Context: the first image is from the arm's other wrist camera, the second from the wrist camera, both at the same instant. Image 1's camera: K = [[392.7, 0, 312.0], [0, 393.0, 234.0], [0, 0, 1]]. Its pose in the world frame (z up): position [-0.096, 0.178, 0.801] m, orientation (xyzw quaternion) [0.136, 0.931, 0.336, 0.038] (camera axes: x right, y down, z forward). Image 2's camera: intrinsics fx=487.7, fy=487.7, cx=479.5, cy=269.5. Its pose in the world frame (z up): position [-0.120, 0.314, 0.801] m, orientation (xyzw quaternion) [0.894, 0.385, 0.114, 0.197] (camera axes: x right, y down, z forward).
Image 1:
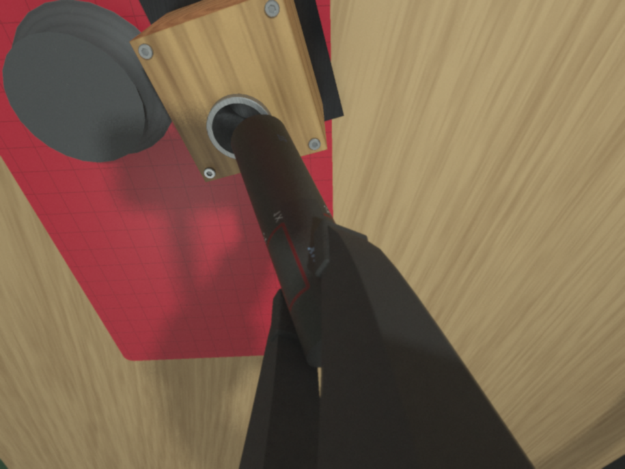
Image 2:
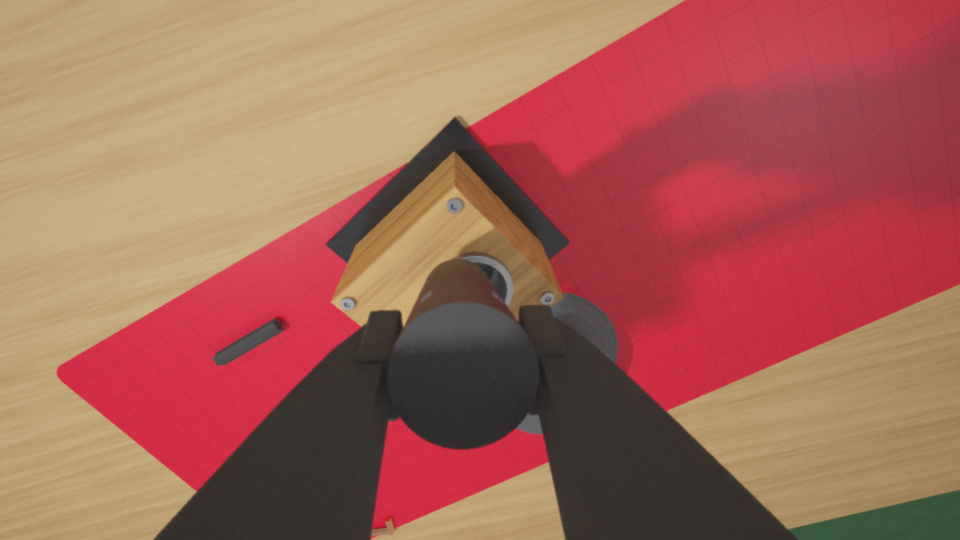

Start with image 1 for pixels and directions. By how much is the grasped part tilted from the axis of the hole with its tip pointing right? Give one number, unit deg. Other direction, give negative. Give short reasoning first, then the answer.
Tip at (259, 140)
50 mm back along its center line: (291, 214)
If it were straight, that would be at (248, 201)
The difference has a component of 46.6 px right
At about 2.67 px/mm, that's 46.6 / 2.67 = 17.5 mm
Its tail end leans asin(17.5 / 50) = 20° that way, so its tip points left
So: -20

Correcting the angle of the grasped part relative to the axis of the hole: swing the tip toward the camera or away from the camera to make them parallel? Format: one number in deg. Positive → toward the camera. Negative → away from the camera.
-4

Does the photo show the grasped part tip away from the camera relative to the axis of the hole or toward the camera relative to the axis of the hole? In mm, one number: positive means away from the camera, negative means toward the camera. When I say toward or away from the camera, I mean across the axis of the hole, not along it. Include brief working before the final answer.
Image 1: tip at (259, 140), hole at (240, 130)
Image 2: tip at (457, 292), hole at (475, 291)
Let g be the gap along the axis, d the offset away from image 1's camera, and s the offset to the right in image 1
s ≈ 9.9 mm
In image 1 it looks 1.3 mm out along the axis: 0.44 g + 0.9 d - 0.05 s = 1.3
In image 2 it looks -0.2 mm out along the axis: 0.48 g - 0.07 d - 0.87 s = -0.2
Solving: g = 16.6 mm, d = -6.1 mm
So: -6.1
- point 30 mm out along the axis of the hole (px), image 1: (231, 159)
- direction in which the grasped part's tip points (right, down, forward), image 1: [-0.33, -0.72, 0.61]
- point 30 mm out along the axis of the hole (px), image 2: (478, 329)
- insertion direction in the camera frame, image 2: [-0.05, -0.44, 0.90]
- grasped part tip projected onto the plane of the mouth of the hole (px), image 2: (457, 273)
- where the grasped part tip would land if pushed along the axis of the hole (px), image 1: (262, 124)
